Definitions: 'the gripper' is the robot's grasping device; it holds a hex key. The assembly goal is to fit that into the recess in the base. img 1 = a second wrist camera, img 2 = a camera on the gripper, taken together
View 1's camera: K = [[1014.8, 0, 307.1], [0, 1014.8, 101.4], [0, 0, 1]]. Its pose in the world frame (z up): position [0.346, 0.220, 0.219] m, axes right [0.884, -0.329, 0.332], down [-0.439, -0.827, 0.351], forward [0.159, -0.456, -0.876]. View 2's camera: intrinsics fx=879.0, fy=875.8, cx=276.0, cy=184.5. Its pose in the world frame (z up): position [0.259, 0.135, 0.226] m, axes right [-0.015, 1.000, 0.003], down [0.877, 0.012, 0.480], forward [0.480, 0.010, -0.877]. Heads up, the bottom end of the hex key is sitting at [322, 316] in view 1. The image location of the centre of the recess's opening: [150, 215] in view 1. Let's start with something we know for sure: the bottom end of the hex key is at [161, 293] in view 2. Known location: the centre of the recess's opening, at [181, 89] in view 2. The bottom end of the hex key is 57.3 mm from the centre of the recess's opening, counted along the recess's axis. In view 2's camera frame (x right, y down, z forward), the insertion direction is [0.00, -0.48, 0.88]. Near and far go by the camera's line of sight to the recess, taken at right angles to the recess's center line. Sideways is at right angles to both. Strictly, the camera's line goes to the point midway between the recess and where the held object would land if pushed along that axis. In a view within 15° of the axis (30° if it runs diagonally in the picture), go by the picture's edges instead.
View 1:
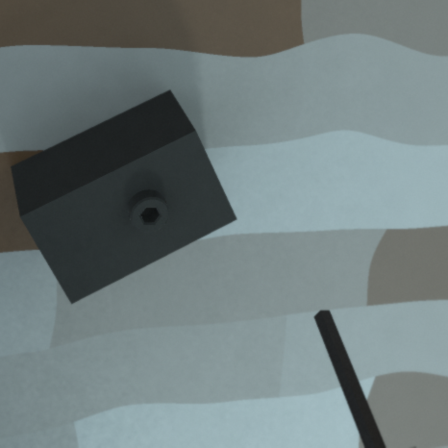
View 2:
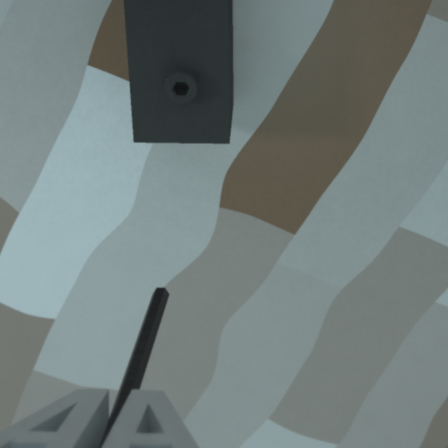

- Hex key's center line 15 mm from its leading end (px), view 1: [347, 377]
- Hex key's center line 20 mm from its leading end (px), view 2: [142, 349]
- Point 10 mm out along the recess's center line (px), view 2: [177, 105]
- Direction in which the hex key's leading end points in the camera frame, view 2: [0.04, -0.37, 0.93]
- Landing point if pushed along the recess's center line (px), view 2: [186, 159]
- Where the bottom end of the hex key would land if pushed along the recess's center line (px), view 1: [230, 172]
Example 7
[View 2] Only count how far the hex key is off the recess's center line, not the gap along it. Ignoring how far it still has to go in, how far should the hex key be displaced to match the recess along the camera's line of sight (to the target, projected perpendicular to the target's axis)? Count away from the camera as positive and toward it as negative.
-18.4 mm
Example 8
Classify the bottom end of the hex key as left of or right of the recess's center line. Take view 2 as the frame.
Right
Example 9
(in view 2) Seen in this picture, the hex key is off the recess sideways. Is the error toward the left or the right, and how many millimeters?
Toward the right, 4.9 mm
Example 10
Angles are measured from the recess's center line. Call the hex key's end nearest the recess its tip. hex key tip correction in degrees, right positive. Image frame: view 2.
-4.0
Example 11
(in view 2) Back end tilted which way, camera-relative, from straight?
Toward the camera.
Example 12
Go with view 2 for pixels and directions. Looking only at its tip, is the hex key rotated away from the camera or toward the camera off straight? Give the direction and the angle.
Away from the camera, 6.3°
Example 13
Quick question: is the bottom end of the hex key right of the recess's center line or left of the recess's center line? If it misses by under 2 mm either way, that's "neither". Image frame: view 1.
Right
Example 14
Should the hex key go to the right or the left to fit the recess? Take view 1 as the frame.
It should go to the left.
